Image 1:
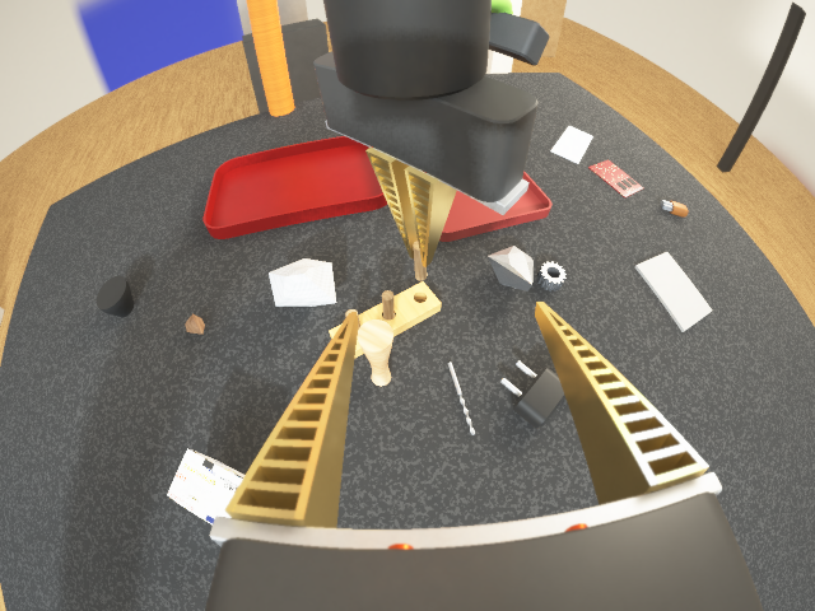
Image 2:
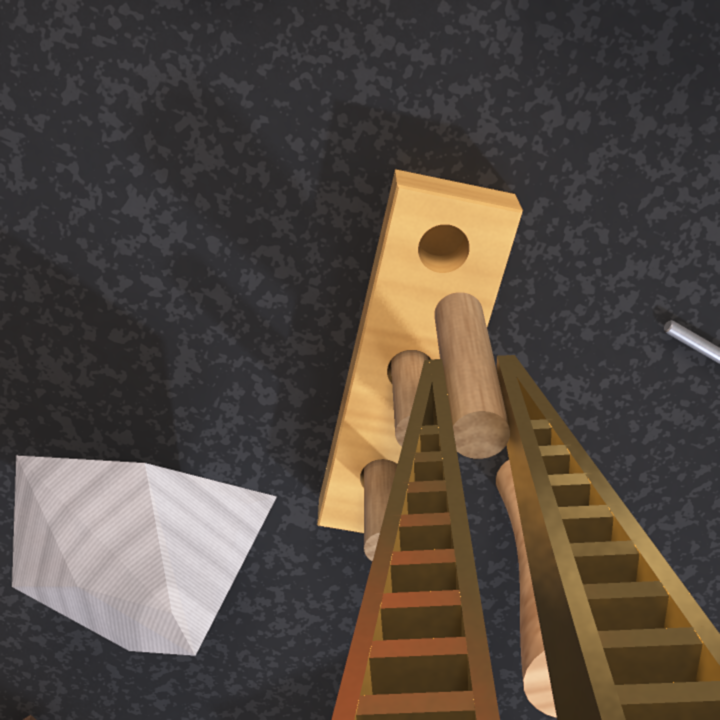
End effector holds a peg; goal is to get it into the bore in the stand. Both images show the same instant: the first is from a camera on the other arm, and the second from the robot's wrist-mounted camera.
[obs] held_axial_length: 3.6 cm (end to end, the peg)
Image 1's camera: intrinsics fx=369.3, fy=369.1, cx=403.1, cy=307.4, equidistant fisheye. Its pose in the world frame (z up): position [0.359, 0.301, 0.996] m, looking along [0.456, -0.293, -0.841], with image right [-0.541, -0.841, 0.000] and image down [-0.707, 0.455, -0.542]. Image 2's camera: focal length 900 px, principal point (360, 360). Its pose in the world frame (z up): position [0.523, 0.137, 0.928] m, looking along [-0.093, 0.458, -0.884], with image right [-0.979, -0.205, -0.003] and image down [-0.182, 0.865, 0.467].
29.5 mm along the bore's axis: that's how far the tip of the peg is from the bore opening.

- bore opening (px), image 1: (420, 297)
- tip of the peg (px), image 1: (421, 275)
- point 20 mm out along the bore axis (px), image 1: (421, 282)
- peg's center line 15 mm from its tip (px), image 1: (420, 263)
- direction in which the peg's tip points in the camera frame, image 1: [0.06, 0.49, 0.87]
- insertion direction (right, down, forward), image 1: [0.00, 0.54, 0.84]
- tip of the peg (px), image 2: (458, 313)
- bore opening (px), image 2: (443, 248)
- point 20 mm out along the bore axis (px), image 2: (452, 286)
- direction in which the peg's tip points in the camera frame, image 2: [0.00, -0.54, 0.84]
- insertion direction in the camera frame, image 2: [0.00, -0.47, 0.88]
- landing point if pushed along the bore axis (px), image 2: (445, 254)
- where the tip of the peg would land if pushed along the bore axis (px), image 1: (419, 298)

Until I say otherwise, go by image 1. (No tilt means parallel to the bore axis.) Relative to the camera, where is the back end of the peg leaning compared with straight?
Toward the camera

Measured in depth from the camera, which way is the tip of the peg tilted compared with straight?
Away from the camera

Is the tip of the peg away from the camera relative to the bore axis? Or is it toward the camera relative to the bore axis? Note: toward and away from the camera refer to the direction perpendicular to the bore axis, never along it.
toward

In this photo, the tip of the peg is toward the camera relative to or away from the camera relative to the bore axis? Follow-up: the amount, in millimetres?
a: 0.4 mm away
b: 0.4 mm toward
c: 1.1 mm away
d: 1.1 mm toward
d

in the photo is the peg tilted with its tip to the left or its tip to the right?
right

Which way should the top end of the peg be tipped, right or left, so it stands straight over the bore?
It should be tipped right.

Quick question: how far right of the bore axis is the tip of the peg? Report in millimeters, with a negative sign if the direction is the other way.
-0.5

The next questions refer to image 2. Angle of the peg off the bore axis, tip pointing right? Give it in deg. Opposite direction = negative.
1.2
